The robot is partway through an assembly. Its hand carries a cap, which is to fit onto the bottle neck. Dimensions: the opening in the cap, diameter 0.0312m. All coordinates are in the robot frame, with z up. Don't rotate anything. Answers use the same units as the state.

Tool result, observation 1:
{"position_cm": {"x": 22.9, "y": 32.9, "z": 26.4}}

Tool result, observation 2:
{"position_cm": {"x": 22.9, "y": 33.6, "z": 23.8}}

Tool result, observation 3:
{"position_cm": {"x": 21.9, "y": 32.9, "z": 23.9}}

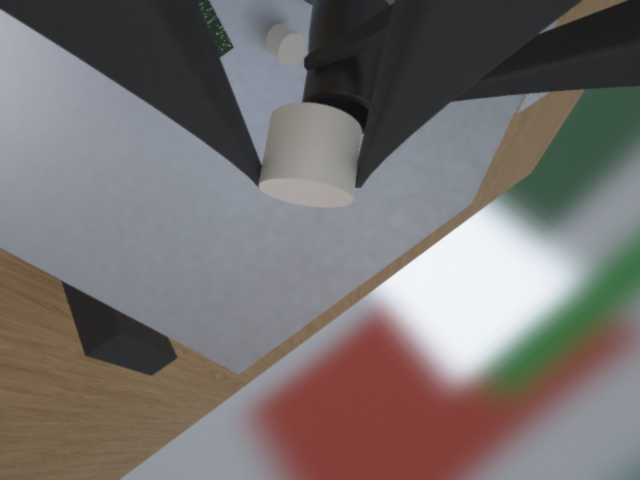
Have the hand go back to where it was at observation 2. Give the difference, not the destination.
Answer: {"x": 1.0, "y": 0.7, "z": -0.1}
